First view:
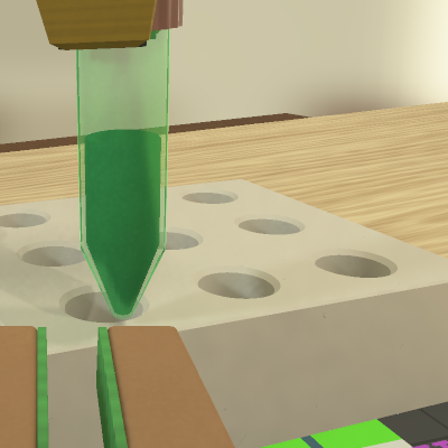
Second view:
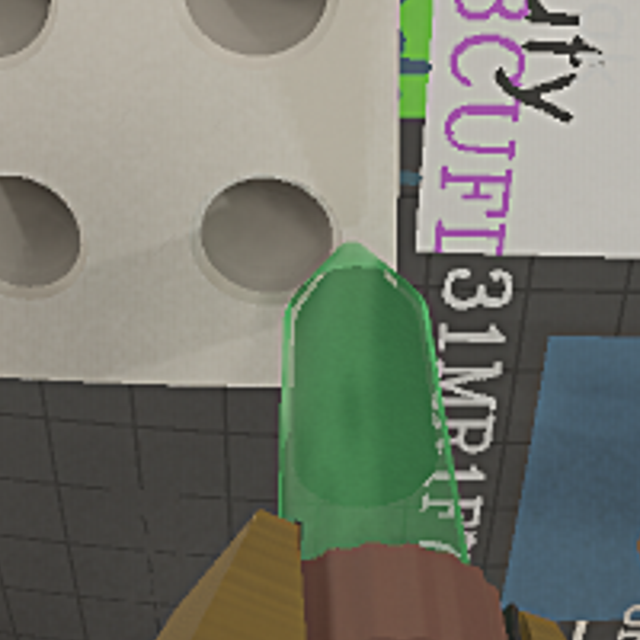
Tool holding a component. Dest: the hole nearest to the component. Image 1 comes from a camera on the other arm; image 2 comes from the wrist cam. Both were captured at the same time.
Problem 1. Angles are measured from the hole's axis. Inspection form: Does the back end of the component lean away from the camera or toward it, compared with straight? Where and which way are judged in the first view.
The back end leans 3.4° toward the camera.
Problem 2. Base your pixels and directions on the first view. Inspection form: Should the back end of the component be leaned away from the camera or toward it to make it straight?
The back end should be leaned 3.4° away from the camera.
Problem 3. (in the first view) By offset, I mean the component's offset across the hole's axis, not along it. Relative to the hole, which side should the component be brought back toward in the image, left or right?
Left
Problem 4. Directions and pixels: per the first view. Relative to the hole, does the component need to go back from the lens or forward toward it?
Back from the lens, 11.3 mm.
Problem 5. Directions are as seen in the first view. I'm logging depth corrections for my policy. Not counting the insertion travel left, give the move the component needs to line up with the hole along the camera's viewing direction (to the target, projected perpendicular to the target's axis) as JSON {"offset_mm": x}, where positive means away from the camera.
{"offset_mm": 11.3}
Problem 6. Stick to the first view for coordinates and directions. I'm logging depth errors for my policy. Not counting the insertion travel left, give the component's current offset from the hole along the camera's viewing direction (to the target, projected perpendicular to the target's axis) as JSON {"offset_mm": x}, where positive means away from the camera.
{"offset_mm": -11.3}
